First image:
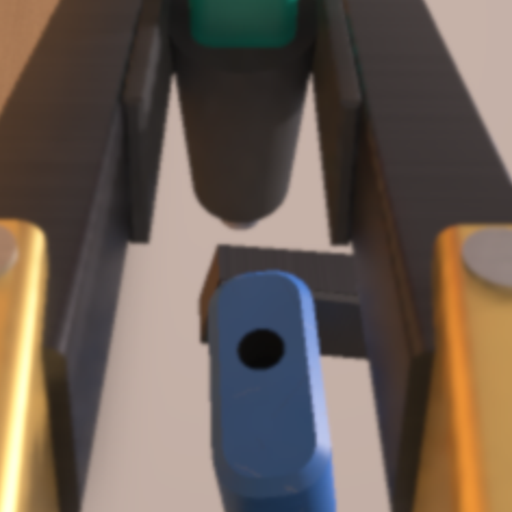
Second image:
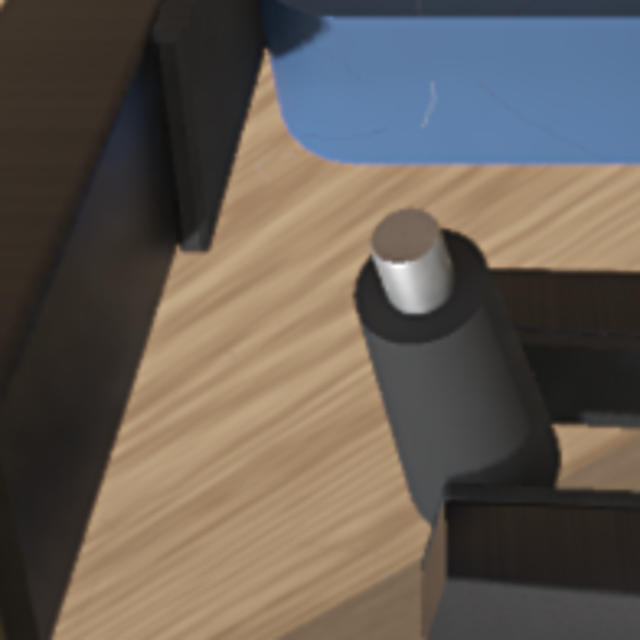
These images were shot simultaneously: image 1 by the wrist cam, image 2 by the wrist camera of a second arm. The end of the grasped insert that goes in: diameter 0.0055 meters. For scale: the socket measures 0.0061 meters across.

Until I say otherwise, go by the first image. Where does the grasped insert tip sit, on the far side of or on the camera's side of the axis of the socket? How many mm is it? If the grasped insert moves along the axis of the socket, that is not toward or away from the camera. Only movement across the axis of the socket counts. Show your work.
The first image: tip at x=240, y=211, socket at x=261, y=349
The second image: tip at x=404, y=235, socket at x=478, y=87
Let g be the gap along the axis, d the offset away from the first image's camera, and s the offset to the right in the first image
s ≈ 0.1 mm
In the first image it looks 15.7 mm out along the axis: 0.56 g + 0.83 d = 15.7
In the second image it looks -6.0 mm across the axis (right is positive): -0.99 d - 0.11 s = -6.0
Solving: g = 19.1 mm, d = 6.0 mm
=> Far side, 6.0 mm
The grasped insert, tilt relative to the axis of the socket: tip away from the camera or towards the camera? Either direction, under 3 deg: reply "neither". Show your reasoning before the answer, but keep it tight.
If it were straight, the grasped insert would be seen about 42° from end-on
It's seen about 32° from end-on
Its tail end leans 42 - 32 = 10° towards the camera, so its tip points away from the camera
=> Away
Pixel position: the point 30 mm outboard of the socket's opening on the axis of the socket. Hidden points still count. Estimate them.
x=235, y=186
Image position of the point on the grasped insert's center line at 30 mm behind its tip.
x=242, y=42
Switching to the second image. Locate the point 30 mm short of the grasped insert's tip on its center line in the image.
x=475, y=440
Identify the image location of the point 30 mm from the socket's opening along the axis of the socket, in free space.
x=485, y=309
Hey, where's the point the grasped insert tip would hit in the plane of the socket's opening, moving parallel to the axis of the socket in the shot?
x=388, y=83
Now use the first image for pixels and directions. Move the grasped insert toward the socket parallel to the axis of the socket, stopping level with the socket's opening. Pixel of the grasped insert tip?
x=255, y=309
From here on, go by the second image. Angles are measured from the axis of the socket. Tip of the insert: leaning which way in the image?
Left
